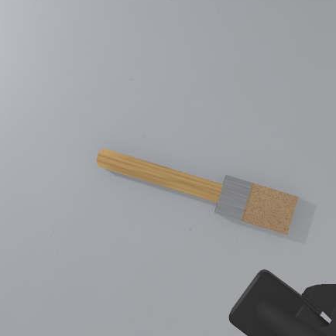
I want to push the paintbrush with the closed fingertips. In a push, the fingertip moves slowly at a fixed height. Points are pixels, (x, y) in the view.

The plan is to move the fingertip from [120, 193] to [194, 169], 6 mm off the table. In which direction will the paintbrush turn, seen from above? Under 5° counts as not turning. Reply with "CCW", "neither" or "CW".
CW
